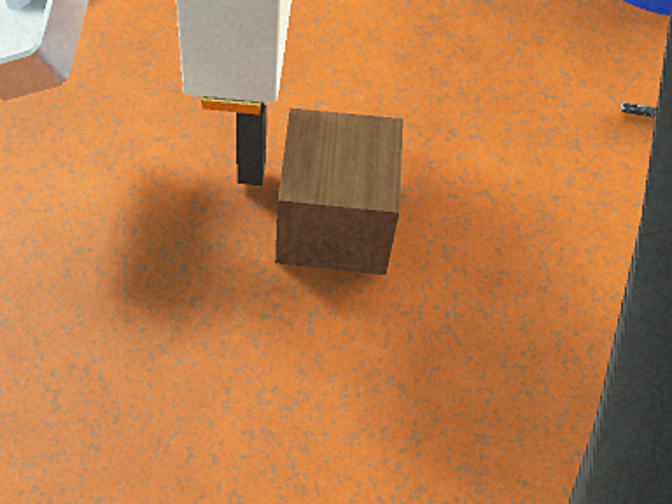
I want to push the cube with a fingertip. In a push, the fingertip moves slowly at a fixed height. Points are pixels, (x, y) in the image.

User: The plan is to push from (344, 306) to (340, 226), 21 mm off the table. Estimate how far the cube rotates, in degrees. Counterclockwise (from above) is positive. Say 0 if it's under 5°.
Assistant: 0
